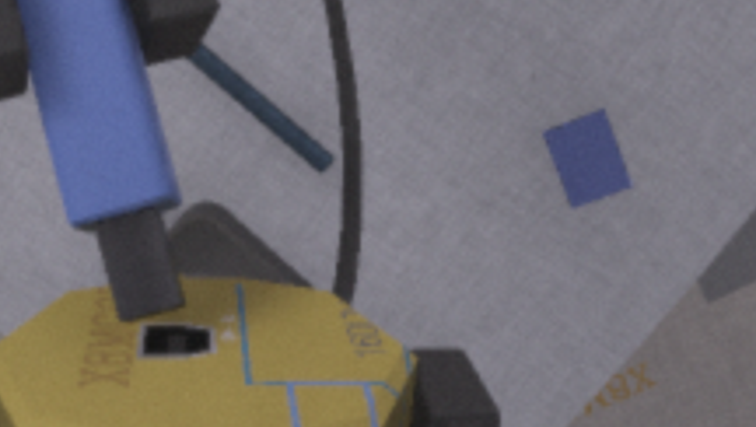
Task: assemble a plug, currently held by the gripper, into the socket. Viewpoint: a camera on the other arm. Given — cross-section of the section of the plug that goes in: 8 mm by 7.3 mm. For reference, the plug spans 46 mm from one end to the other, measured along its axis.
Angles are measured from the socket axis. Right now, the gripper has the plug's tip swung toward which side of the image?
Right
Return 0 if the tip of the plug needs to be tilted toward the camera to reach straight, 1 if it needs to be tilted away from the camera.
1
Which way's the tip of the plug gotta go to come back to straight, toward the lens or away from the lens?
Away
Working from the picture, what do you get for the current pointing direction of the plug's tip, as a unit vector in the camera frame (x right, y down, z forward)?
[0.26, 0.96, -0.03]
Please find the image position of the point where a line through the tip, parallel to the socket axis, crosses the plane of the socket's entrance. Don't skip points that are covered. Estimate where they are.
x=155, y=344
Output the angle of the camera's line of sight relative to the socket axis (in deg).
65
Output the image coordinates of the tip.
x=154, y=314
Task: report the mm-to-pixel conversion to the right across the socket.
8.3
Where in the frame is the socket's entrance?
x=177, y=340
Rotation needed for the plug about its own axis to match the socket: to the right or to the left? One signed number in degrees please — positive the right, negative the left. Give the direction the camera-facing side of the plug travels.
3
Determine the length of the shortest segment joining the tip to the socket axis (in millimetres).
2.8
